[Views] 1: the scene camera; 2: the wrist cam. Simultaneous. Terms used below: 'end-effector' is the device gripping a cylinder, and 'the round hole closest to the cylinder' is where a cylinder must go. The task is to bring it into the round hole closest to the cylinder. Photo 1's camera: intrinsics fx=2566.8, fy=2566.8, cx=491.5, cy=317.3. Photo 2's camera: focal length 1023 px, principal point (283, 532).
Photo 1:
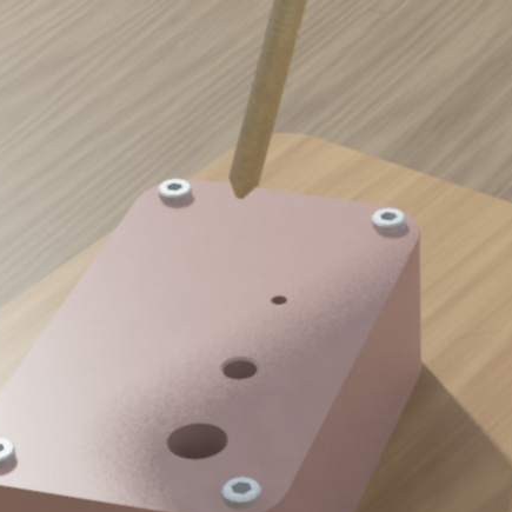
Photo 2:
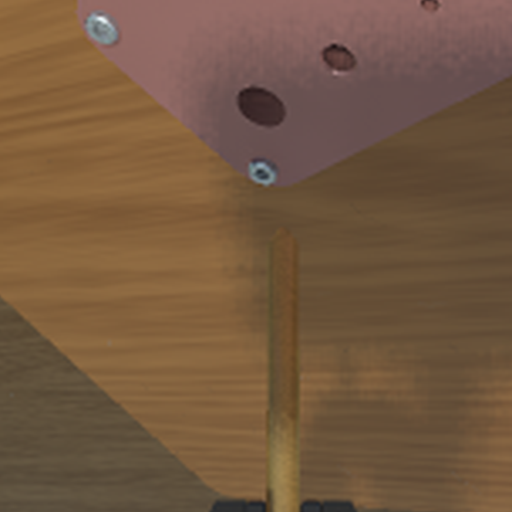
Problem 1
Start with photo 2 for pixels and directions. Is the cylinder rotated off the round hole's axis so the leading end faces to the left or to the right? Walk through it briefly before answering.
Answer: Leading end at (283, 229)
30 mm back along its center line: (283, 422)
If it were straight, that would be at (215, 412)
The difference has a component of 66.4 px to the right
At about 7.61 px/mm, that's 66.4 / 7.61 = 8.7 mm
Its back end leans asin(8.7 / 30) = 17° that way, so its leading end points to the left
Answer: left
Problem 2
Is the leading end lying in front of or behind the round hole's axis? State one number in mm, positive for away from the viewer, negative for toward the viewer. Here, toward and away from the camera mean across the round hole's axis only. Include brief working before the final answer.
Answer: Photo 2: leading end at (283, 229), round hole at (338, 60)
Photo 1: leading end at (239, 196), round hole at (239, 367)
Let g be the gap along the axis, d the offset away from photo 2's camera, and s the offset to the right in photo 2
s ≈ 1.0 mm
In photo 2 it looks 22.8 mm out along the axis: 0.73 g + 0.69 d = 22.8
In photo 1 it looks 23.3 mm out along the axis: 0.82 g - 0.56 d + 0.09 s = 23.3
Solving: g = 29.5 mm, d = 1.8 mm
Answer: 1.8
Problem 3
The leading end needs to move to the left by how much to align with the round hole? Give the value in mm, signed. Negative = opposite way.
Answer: 1.0
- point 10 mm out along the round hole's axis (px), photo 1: (236, 309)
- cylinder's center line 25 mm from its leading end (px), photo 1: (282, 29)
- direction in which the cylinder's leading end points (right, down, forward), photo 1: [-0.27, 0.87, 0.42]
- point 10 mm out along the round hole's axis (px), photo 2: (318, 111)
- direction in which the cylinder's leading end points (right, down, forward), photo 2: [0.00, -0.94, 0.34]
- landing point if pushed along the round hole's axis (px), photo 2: (341, 72)
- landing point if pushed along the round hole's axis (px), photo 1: (249, 374)
